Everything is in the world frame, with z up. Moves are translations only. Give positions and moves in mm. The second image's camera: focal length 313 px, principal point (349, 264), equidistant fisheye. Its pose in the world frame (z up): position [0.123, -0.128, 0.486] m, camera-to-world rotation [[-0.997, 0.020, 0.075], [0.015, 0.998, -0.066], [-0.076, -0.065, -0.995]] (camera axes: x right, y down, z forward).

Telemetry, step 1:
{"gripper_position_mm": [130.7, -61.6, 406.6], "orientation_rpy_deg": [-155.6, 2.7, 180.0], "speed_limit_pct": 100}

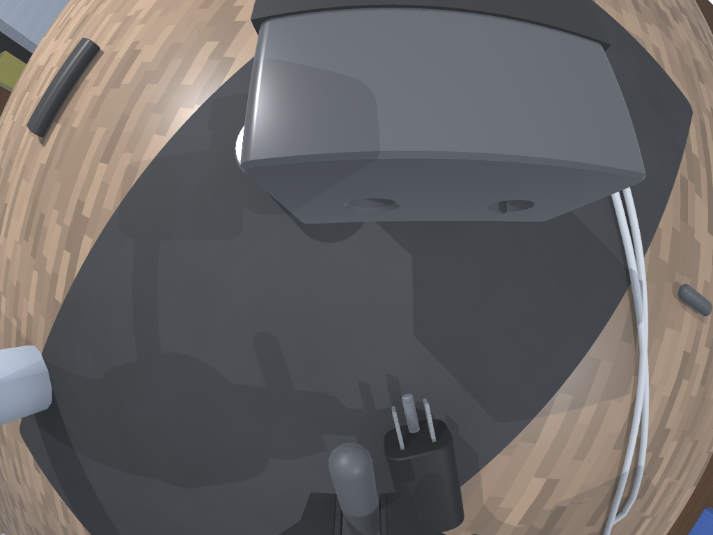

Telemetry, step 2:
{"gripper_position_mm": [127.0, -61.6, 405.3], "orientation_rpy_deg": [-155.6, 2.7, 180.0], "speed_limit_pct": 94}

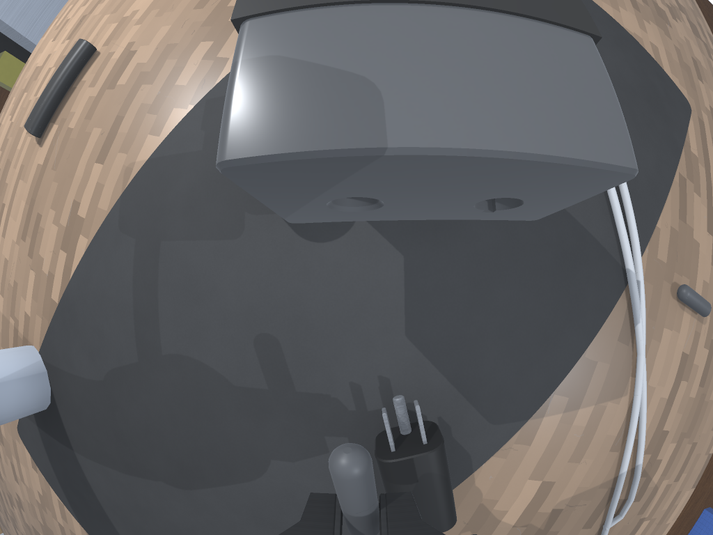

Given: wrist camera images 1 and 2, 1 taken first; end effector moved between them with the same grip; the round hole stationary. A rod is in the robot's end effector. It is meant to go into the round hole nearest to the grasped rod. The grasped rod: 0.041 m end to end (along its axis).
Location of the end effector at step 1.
[130.7, -61.6, 406.6]
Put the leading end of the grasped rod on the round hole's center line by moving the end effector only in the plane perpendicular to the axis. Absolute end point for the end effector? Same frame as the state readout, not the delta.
[124.4, -61.6, 403.9]
